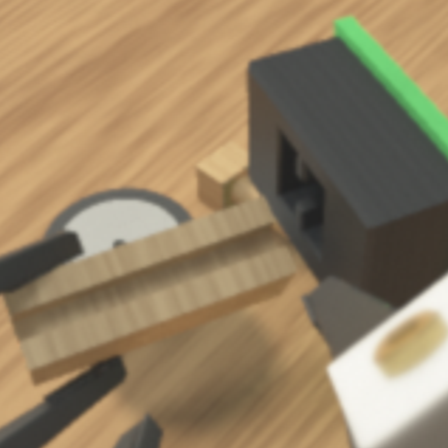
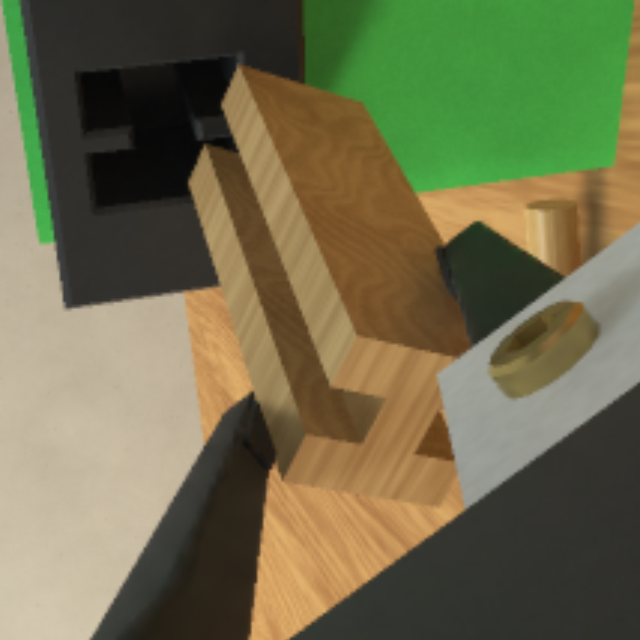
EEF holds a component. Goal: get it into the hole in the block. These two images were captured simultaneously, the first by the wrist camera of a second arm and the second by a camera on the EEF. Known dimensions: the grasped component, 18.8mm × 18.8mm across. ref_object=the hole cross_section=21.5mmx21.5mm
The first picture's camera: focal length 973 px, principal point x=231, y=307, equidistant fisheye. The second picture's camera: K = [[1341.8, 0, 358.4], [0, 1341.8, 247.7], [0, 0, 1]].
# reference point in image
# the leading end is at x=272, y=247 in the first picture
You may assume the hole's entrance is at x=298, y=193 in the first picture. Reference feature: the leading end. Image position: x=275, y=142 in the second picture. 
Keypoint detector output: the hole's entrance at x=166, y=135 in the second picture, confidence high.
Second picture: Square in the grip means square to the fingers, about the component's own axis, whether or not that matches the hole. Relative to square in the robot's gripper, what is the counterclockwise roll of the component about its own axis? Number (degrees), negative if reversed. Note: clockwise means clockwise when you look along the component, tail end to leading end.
30.6

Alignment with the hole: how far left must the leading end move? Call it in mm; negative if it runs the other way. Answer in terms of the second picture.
14

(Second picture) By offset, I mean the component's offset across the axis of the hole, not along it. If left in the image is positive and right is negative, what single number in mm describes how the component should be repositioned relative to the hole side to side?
+14 mm

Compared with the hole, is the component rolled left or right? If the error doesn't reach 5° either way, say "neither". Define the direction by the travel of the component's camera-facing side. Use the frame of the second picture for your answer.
Right

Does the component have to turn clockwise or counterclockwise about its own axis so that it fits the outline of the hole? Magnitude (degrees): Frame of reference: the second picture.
Counterclockwise, 24.7°
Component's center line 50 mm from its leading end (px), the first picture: x=66, y=321
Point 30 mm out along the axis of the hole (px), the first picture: x=172, y=236
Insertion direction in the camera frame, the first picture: [0.91, -0.34, 0.24]
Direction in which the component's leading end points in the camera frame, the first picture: [0.91, -0.34, 0.24]
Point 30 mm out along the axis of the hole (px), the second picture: x=200, y=249
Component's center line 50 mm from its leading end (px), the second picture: x=370, y=358
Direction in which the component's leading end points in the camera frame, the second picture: [-0.26, -0.53, 0.81]
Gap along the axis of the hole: 7 mm
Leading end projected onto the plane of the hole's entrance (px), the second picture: x=266, y=121
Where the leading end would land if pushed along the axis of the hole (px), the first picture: x=297, y=238

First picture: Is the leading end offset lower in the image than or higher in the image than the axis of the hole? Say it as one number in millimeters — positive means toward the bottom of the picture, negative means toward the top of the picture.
10
